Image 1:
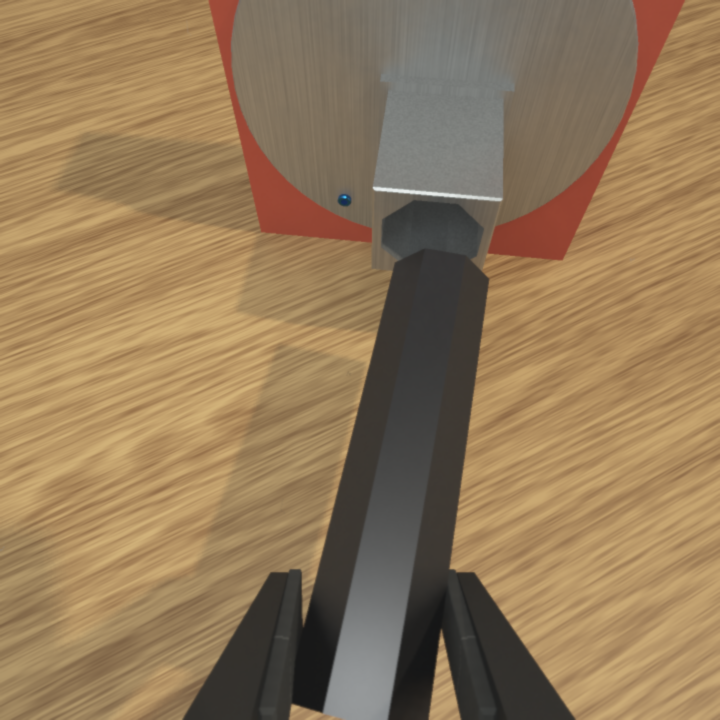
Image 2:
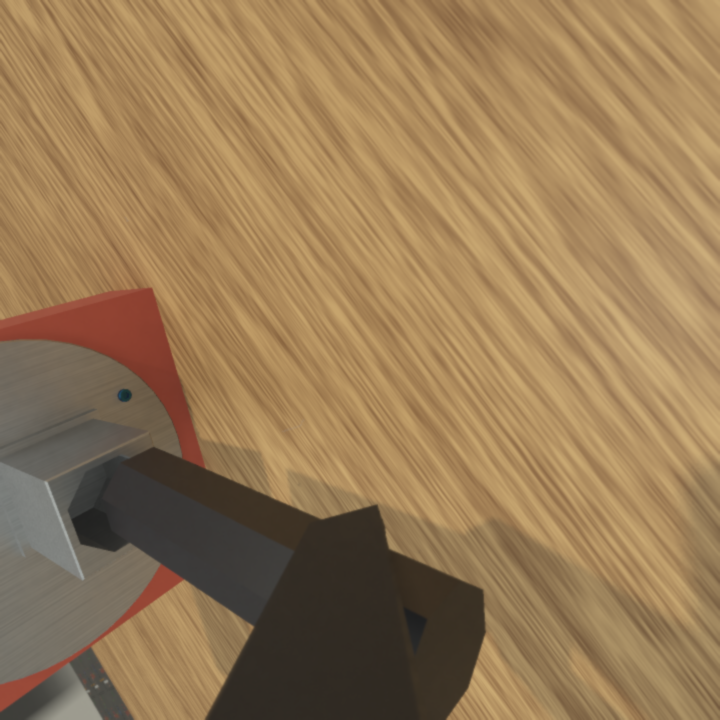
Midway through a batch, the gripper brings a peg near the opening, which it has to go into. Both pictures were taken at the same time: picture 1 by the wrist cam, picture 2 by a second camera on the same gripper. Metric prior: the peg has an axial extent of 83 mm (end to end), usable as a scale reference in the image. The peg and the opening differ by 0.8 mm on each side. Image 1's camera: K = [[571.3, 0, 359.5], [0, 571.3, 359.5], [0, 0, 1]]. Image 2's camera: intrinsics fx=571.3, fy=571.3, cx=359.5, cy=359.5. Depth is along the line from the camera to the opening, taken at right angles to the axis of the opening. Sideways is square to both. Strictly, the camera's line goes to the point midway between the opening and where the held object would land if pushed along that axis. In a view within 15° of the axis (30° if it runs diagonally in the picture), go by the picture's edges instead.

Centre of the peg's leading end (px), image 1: [439, 283]
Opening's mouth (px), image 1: [430, 238]
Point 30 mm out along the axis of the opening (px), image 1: [420, 355]
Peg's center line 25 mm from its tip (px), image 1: [420, 381]
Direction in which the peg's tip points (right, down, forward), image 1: [0.22, -0.84, 0.50]
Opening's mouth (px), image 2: [118, 503]
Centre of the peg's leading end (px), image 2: [147, 492]
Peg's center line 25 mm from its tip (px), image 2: [210, 526]
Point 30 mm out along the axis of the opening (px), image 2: [188, 531]
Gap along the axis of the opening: 9 mm
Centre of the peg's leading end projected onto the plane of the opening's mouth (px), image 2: [127, 485]
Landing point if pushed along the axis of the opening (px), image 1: [441, 250]
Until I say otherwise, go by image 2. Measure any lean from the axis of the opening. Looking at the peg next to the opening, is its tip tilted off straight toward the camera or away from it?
Its tip is tilted off toward the camera.
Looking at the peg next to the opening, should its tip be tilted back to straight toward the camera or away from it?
Its tip should be tilted back away from the camera.
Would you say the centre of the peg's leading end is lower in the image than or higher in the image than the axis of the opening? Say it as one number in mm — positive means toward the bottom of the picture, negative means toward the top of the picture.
-5
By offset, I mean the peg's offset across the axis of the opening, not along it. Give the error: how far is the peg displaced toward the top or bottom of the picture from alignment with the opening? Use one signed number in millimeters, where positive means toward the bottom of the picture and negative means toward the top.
-5 mm
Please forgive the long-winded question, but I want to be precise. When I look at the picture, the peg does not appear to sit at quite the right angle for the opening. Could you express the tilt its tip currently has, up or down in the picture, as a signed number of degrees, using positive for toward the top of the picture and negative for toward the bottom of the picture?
+4.7°
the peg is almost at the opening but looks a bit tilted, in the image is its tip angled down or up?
its tip is angled up.
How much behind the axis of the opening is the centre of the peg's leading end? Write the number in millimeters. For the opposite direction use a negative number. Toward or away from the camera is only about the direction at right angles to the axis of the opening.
0
